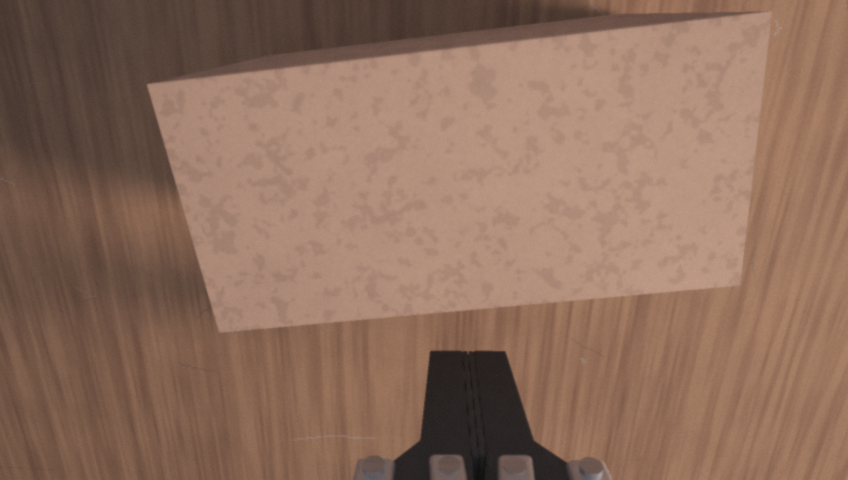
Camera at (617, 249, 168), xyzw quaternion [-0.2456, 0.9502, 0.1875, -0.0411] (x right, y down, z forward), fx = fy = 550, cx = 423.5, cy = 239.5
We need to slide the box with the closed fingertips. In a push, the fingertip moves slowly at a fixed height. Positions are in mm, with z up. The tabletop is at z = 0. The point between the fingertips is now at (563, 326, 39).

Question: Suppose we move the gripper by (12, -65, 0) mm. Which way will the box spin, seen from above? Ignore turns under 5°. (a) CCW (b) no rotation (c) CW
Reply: a
